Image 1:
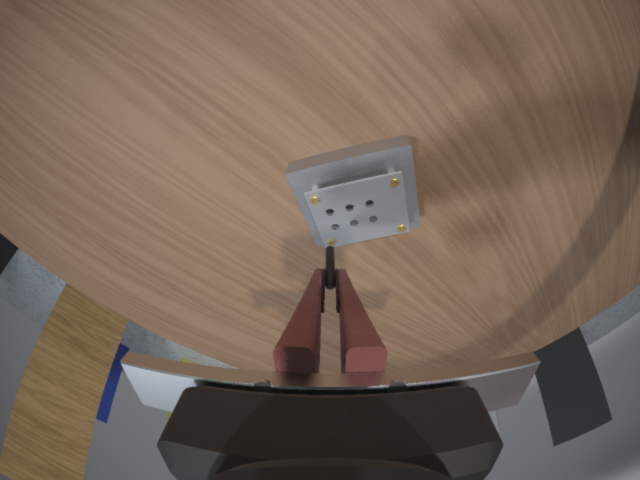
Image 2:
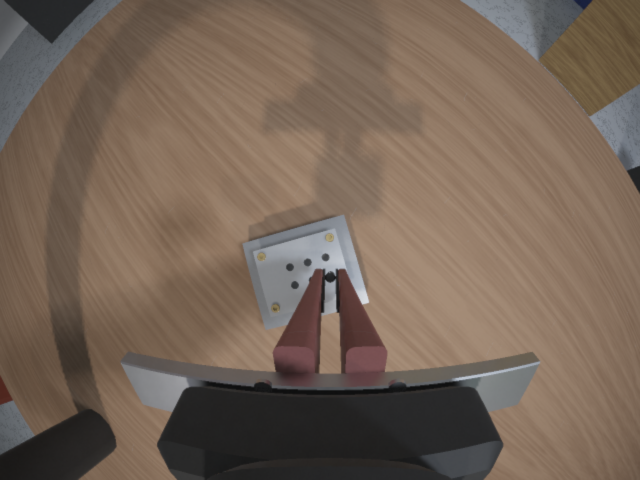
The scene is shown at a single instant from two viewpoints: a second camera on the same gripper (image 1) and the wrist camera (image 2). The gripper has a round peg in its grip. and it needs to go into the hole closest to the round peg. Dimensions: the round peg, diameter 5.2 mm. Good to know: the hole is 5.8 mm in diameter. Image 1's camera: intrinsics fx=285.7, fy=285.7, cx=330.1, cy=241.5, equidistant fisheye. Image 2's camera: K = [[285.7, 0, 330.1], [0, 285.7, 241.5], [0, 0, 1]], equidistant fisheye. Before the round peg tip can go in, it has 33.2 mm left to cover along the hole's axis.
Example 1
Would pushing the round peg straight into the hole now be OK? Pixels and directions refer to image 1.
Yes. It's lined up and straight, so guide it straight in.
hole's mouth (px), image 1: [330, 212]
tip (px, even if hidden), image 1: [330, 248]
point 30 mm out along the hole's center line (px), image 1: [330, 244]
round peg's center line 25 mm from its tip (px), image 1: [330, 283]
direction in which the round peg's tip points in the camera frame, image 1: [-0.01, -0.69, 0.72]
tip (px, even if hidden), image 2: [330, 276]
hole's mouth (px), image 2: [330, 275]
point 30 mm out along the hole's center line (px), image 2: [330, 276]
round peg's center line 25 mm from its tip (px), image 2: [330, 277]
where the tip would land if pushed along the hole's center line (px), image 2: [330, 275]
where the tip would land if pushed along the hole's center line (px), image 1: [330, 212]
